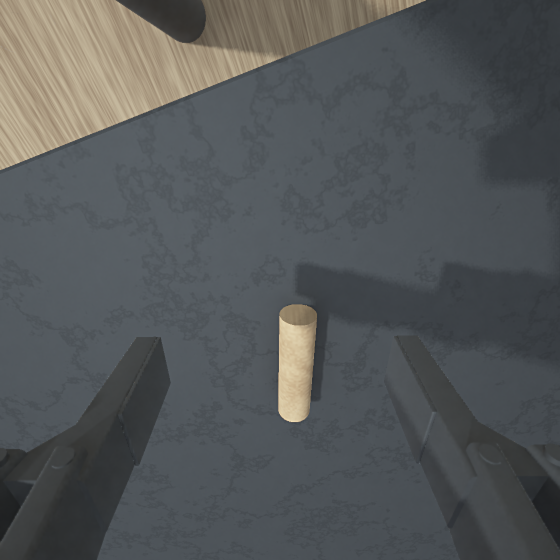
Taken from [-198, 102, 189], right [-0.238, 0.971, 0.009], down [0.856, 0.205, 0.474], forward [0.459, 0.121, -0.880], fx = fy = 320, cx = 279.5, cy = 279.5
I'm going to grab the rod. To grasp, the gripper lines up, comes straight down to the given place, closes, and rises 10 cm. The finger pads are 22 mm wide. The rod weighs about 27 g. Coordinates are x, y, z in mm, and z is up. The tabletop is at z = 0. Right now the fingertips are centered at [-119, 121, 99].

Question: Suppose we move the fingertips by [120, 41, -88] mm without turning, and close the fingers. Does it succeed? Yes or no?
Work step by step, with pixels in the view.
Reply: Open fingertips: [239, 404] and [342, 404]
Their height above the table: 11 mm
Way in: clear.
The fingers overlap it by 14 mm from their tips.
Width at the pads: 24 mm
Once gripped, the pads press on it head-on.
Weight: about 27 g
Center of mass: [295, 365], 40 mm horizontally from the middle of where it's gripped
The pads can hold that.
Answer: Yes

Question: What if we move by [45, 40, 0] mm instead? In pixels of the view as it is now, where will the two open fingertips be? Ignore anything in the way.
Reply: [248, 451] and [431, 449]

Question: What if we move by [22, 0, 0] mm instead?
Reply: [162, 401] and [366, 400]
